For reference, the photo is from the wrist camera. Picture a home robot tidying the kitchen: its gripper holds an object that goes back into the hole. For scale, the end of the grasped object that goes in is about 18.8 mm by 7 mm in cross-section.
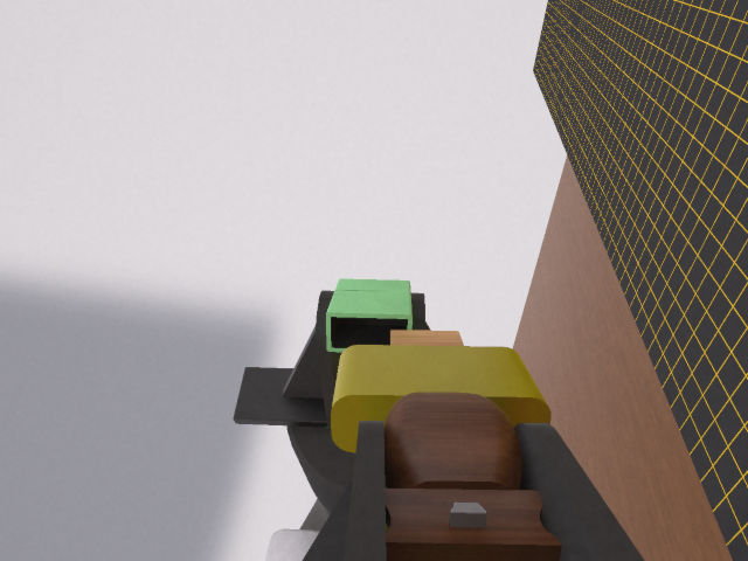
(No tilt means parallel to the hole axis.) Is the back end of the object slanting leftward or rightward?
It slants rightward.
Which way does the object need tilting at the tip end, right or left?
Right
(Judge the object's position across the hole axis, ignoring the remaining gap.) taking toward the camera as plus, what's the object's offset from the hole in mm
-2 mm
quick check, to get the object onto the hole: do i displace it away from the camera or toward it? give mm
toward the camera, 2 mm
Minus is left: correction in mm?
-15 mm
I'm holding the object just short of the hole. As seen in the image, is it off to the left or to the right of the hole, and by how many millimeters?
To the right, 15 mm
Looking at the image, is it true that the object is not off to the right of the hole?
No
